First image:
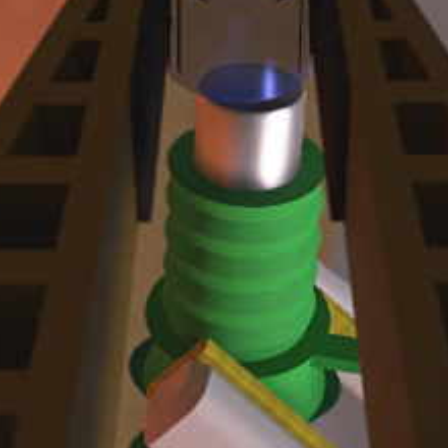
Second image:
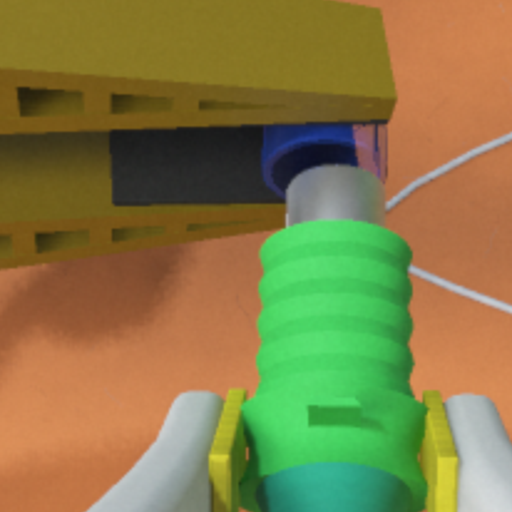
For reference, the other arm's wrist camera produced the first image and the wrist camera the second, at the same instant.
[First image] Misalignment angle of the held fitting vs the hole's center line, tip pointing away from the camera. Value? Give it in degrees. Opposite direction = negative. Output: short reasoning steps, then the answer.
Tip at (251, 86)
30 mm back along its center line: (239, 278)
If it were straight, that would be at (247, 278)
The difference has a component of 1.0 px nearer to the camera
At about 4.69 px/mm, that's 1.0 / 4.69 = 0.2 mm
Its back end leans asin(0.2 / 30) = 0° that way
Answer: 0
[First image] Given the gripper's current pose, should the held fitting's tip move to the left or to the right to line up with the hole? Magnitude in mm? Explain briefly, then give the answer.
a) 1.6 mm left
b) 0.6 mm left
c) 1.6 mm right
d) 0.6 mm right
Tip at (251, 86), hole at (238, 67)
Gap along the axis ≈ 3.6 mm
Pushed straight in, it lands at (251, 62)
Its miss has a component of 12.7 px to the right
Scale that way ≈ 7.7 px/mm
Offset = 12.7 / 7.7 = 1.6 mm
Answer: a
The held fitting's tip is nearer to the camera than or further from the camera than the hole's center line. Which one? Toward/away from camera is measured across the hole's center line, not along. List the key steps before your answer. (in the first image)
The first image: tip at (251, 86), hole at (238, 67)
The second image: tip at (336, 190), hole at (325, 175)
Let g be the gap along the axis, d the offset away from the first image's camera, and s the offset to the right in the first image
s ≈ 1.6 mm
In the first image it looks 2.5 mm out along the axis: 0.89 g - 0.46 d = 2.5
In the second image it looks 1.7 mm across the axis (right is positive): 0.99 d + 0.14 s = 1.7
Solving: g = 3.6 mm, d = 1.5 mm
Answer: further
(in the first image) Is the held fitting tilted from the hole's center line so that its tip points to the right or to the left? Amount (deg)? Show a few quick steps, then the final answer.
Tip at (251, 86)
30 mm back along its center line: (239, 278)
If it were straight, that would be at (247, 278)
The difference has a component of 7.3 px to the left
At about 7.15 px/mm, that's 7.3 / 7.15 = 1.0 mm
Its back end leans asin(1.0 / 30) = 2° that way, so its tip points to the right
Answer: right, 2°
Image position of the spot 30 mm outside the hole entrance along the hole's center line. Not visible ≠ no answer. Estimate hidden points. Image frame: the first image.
(235, 263)
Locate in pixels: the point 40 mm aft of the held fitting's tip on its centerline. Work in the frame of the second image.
(334, 453)
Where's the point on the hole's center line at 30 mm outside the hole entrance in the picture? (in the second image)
(324, 359)
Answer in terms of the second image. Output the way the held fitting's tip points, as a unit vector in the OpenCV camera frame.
[0.01, -0.91, 0.40]
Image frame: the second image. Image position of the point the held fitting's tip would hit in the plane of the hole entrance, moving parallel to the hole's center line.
(336, 169)
